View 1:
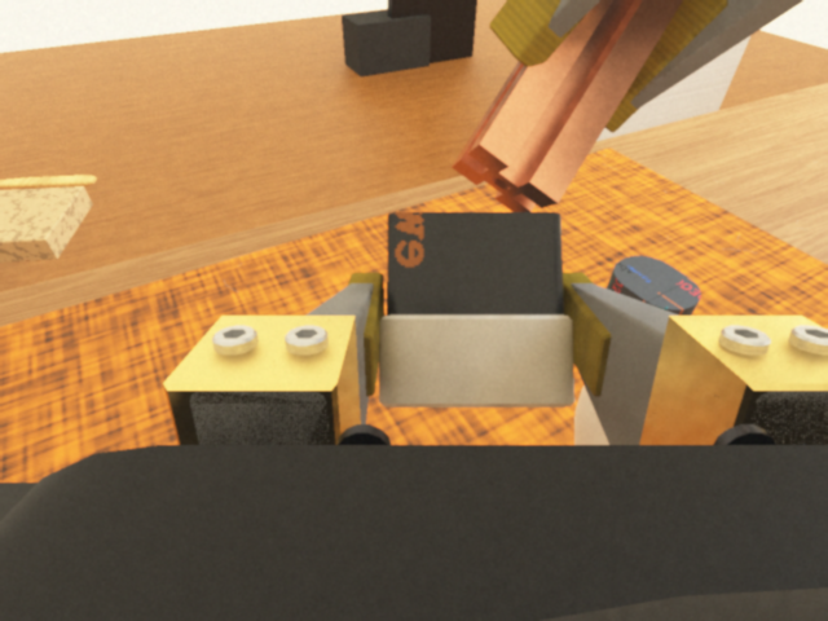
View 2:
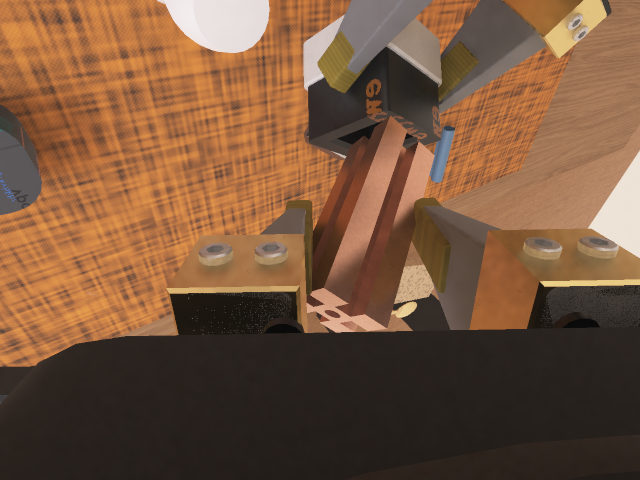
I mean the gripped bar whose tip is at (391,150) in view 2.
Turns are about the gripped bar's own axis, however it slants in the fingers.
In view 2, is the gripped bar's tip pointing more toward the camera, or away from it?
away
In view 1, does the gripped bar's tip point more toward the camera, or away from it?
toward
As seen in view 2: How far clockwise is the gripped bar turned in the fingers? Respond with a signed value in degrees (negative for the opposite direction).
35
